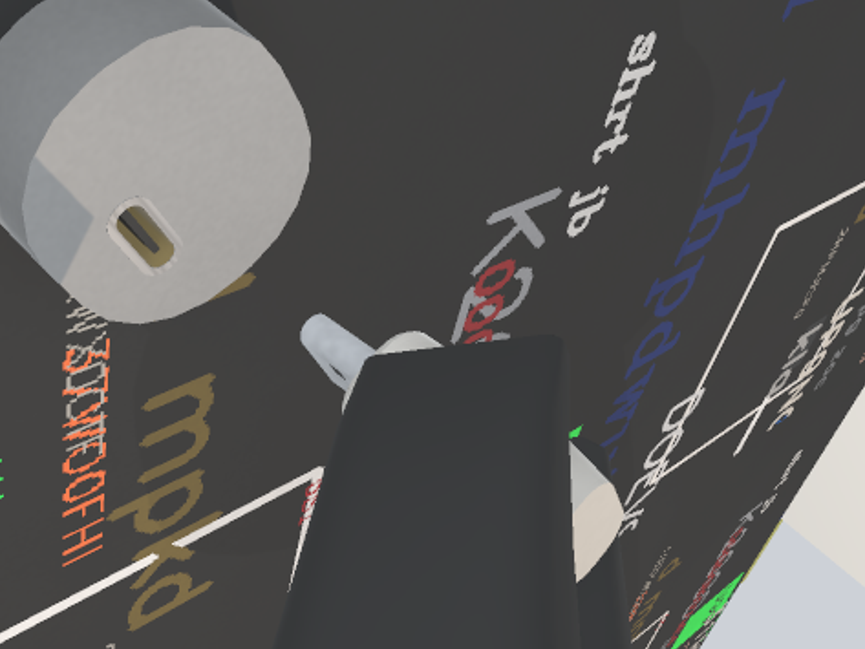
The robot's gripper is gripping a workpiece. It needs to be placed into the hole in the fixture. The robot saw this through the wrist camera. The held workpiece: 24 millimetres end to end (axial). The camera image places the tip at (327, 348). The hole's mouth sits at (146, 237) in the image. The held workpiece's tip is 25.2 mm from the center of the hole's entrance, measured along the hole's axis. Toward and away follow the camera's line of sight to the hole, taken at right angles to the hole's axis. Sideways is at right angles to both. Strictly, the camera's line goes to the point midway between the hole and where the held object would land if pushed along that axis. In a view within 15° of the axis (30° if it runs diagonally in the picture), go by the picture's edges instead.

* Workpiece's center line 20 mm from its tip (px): (537, 499)
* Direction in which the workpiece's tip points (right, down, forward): [-0.74, -0.49, 0.46]
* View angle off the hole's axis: 50°
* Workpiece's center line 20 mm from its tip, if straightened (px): (523, 530)
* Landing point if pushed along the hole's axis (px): (127, 162)

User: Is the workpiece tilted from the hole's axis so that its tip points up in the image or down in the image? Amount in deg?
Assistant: Down, 6°

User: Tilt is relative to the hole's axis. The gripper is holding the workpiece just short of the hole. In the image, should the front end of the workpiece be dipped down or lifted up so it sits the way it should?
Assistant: up

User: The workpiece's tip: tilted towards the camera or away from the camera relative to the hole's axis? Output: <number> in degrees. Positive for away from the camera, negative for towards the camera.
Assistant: 5

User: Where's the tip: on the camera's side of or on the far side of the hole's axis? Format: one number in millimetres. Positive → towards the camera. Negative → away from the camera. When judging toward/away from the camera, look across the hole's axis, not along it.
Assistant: 7.9

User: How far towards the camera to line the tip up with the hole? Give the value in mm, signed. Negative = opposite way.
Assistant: -7.9

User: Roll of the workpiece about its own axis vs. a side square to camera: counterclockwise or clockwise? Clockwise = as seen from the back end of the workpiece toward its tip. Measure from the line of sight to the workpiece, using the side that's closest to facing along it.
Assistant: Clockwise

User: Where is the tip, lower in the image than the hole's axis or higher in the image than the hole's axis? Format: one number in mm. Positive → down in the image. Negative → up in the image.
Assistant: -3.4

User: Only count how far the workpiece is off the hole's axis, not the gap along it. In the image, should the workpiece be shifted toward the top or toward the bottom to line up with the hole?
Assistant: Toward the bottom

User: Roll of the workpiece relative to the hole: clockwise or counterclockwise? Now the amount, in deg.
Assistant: 0°
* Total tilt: 8°
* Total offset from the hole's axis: 8.6 mm
